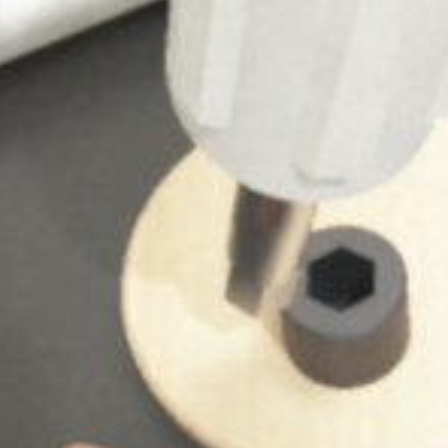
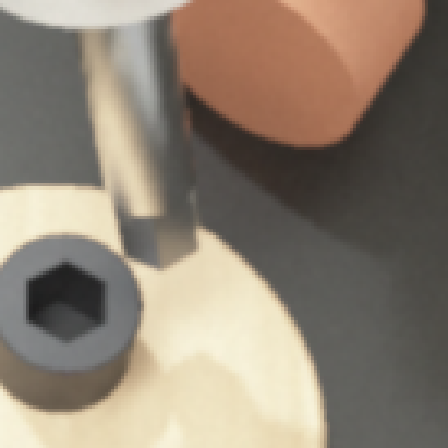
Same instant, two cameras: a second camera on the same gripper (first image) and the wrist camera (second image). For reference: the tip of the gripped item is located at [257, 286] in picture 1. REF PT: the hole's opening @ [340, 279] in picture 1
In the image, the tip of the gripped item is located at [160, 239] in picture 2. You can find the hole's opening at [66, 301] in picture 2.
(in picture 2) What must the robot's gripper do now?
Tilt the gripped item's tail end 14° right and 7° to the near side, pivoting on its lower end. Move the gripped item 8 mm left and 7 mm to the near side. Then push it straight in.
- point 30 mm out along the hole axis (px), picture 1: [319, 109]
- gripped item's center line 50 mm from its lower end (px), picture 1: [311, 48]
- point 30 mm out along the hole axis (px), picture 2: [91, 164]
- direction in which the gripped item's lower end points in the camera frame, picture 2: [0.16, 0.49, 0.86]
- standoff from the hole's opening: 6 mm
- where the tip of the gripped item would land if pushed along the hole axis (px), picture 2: [154, 263]
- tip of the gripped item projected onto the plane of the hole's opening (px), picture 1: [262, 314]
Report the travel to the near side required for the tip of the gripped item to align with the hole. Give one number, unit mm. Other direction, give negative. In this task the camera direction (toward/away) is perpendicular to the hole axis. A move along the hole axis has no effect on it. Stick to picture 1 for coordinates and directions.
-3
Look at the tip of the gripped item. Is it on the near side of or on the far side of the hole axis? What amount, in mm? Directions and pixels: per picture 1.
near side, 3 mm
